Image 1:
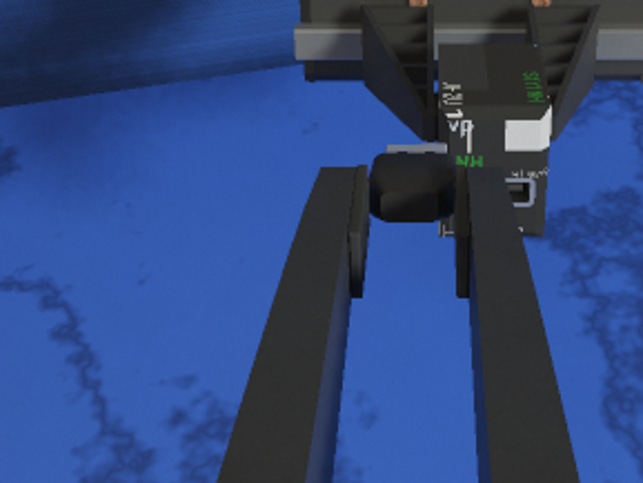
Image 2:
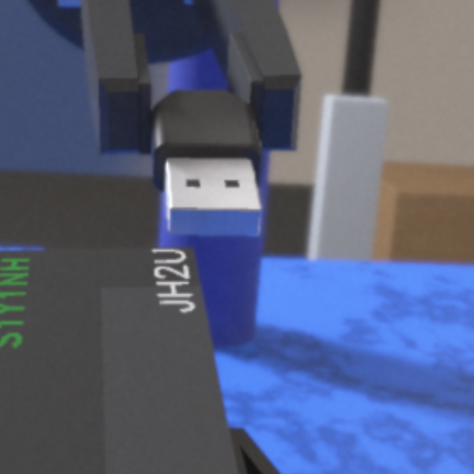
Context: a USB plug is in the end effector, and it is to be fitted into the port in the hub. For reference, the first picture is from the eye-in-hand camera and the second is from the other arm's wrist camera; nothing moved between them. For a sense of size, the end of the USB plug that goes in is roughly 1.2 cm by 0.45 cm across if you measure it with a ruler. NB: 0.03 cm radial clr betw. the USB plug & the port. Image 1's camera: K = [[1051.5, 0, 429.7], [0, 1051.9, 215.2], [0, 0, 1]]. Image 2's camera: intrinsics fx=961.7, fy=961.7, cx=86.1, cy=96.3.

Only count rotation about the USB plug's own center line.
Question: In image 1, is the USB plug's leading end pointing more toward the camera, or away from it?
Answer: away
